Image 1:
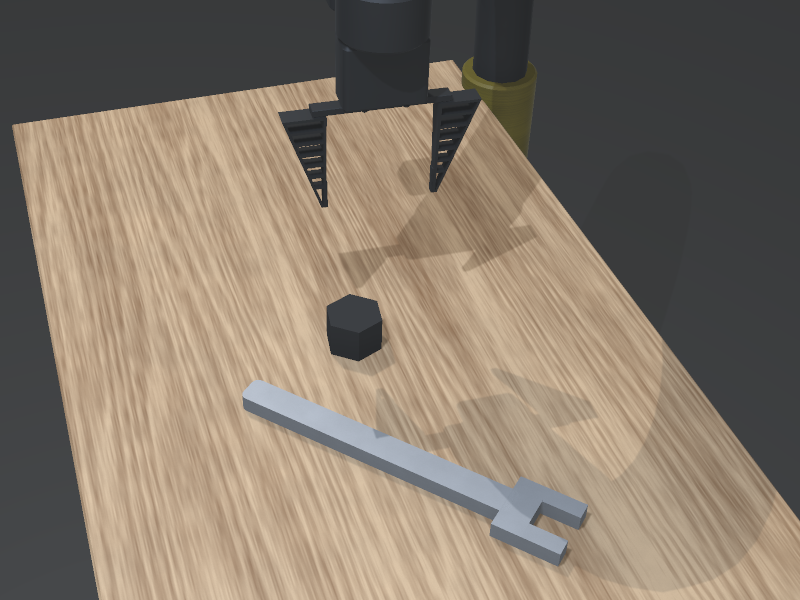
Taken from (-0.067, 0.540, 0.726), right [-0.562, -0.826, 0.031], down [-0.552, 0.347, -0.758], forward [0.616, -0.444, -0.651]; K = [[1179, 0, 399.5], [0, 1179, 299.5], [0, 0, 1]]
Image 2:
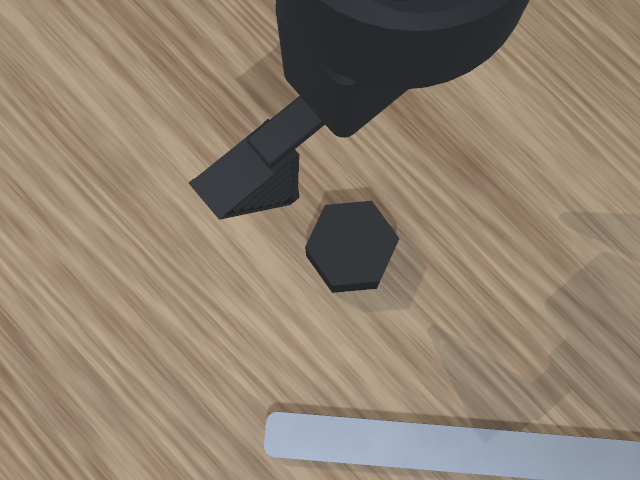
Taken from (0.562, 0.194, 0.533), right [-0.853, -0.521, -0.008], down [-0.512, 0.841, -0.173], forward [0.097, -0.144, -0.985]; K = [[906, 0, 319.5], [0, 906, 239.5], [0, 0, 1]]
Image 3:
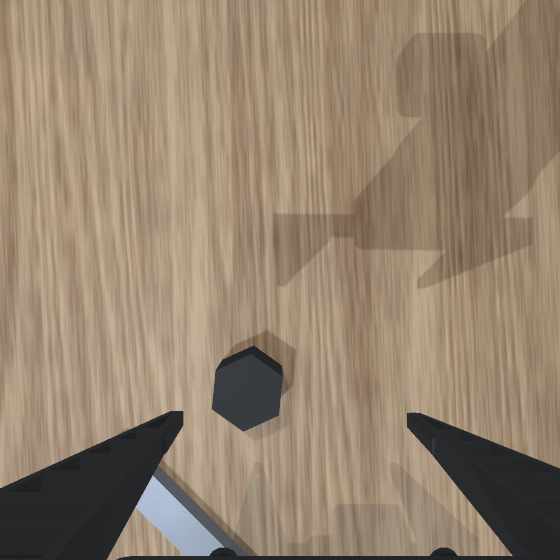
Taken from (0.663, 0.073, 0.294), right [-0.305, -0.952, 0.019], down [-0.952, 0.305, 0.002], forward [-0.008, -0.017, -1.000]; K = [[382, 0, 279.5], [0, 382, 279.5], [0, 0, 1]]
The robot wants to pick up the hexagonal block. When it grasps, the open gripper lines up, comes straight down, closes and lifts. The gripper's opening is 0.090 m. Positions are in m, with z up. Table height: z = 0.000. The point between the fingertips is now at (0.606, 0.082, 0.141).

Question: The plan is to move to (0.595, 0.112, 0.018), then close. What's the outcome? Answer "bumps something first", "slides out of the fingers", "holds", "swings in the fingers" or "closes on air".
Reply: holds

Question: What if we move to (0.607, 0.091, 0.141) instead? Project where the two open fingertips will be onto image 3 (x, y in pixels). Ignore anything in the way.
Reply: (160, 424) and (384, 425)

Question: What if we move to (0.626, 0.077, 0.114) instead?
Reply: (192, 354) and (383, 356)

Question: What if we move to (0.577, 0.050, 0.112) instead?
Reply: (280, 432) and (466, 433)

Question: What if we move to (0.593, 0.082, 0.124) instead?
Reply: (201, 432) and (402, 433)
